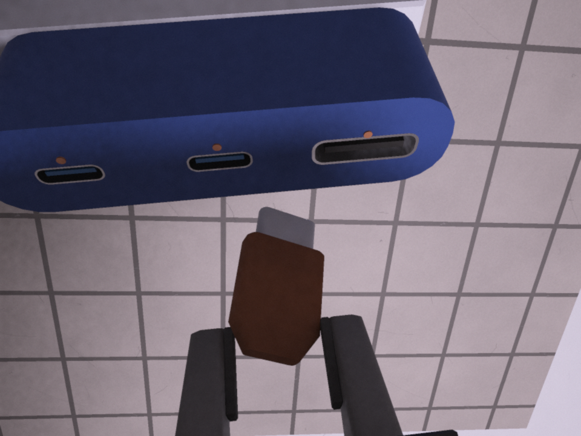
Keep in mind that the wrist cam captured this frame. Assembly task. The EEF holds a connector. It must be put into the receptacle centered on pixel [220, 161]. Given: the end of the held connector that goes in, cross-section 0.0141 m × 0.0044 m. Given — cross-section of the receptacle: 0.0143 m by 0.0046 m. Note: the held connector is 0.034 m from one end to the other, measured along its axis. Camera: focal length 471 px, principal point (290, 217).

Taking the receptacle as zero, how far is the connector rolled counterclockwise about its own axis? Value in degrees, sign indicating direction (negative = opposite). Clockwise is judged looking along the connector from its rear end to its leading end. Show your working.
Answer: Across its leading end, its midline runs from (259, 209) to (313, 226)
Matched to the receptacle, that would run from (258, 216) to (316, 220)
So it's rolled about 24° clockwise
Answer: -24
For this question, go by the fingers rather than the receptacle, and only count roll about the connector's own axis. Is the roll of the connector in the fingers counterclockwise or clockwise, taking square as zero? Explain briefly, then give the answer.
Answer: Across its leading end, its midline runs from (259, 209) to (313, 226)
Square in the fingers, that would run from (258, 216) to (316, 220)
So it's rolled about 24° clockwise
Answer: clockwise
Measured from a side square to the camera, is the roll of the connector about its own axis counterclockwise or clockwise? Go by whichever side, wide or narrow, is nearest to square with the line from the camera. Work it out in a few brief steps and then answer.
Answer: Across its leading end, its midline runs from (259, 209) to (313, 226)
Square to the camera, that would run from (258, 214) to (316, 221)
So it's rolled about 19° clockwise
Answer: clockwise
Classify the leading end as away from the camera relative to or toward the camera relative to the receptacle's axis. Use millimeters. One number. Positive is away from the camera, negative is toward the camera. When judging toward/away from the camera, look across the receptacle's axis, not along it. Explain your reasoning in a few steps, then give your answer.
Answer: Leading end at (287, 218), receptacle at (220, 161)
Gap along the axis ≈ 10.5 mm
Pushed straight in, it lands at (283, 184)
Its miss has a component of 26.8 px away from the camera
Scale that way ≈ 2.69 px/mm
Offset = 26.8 / 2.69 = 10.0 mm
Answer: 10.0
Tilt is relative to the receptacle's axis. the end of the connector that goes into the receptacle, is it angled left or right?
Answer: right
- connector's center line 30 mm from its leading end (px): (273, 338)
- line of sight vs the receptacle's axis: 48°
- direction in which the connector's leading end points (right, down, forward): [0.09, -0.82, 0.57]
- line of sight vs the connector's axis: 55°
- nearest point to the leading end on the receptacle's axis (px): (220, 197)
